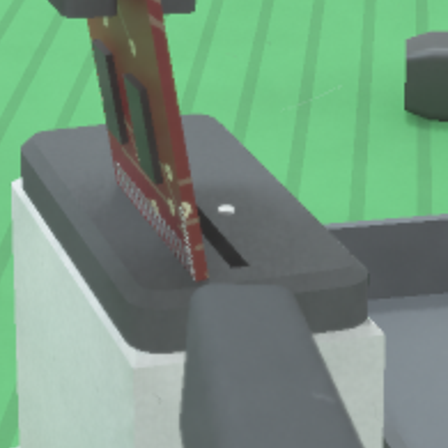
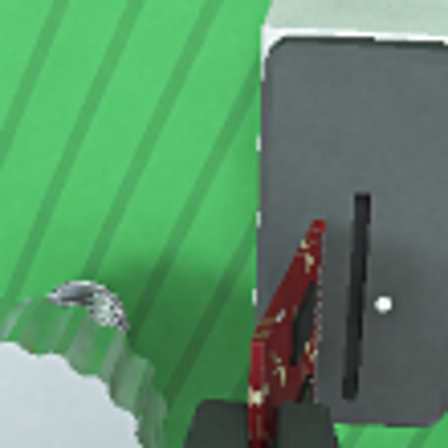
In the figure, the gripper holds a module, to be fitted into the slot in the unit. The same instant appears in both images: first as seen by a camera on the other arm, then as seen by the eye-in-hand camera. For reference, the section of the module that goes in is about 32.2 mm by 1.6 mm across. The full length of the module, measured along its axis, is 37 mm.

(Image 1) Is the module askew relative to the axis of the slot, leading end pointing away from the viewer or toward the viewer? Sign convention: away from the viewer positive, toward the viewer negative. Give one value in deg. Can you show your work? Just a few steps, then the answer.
If it were straight, the module would be seen about 67° from end-on
It's seen about 65° from end-on
Its rear end leans 67 - 65 = 2° toward the viewer, so its leading end points away from the viewer
Answer: 2

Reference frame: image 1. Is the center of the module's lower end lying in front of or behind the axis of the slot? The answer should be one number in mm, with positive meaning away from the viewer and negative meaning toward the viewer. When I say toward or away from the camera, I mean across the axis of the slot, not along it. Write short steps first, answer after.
Image 1: leading end at (160, 229), slot at (196, 215)
Image 2: leading end at (314, 323), slot at (356, 301)
Let g be the gap along the axis, d the offset away from image 1's camera, and s the offset to the right in image 1
s ≈ -4.4 mm
In image 1 it looks -1.7 mm out along the axis: 0.92 g + 0.38 d = -1.7
In image 2 it looks 3.1 mm out along the axis: 0.44 g - 0.84 d + 0.33 s = 3.1
Solving: g = 0.3 mm, d = -5.3 mm
Answer: -5.3

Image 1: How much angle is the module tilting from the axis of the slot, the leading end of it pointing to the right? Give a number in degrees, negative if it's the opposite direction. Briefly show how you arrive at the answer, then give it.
Leading end at (160, 229)
20 mm back along its center line: (133, 79)
If it were straight, that would be at (158, 74)
The difference has a component of 25.2 px to the left
At about 8.38 px/mm, that's 25.2 / 8.38 = 3.0 mm
Its rear end leans asin(3.0 / 20) = 9° that way, so its leading end points to the right
Answer: 9

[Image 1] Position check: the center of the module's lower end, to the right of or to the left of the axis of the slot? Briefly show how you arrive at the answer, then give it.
Leading end at (160, 229), slot at (196, 215)
Gap along the axis ≈ 0.3 mm
Pushed straight in, it lands at (160, 231)
Its miss has a component of 35.6 px to the left
Scale that way ≈ 8.13 px/mm
Offset = 35.6 / 8.13 = 4.4 mm
Answer: left
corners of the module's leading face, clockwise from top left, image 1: (117, 184), (129, 181), (209, 279), (196, 283)
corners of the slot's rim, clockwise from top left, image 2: (354, 193), (371, 194), (356, 400), (341, 399)
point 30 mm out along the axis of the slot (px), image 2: (356, 412)
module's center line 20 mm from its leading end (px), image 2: (285, 391)
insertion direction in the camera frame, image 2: [0.06, -0.39, 0.92]
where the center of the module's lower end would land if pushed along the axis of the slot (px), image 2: (314, 322)
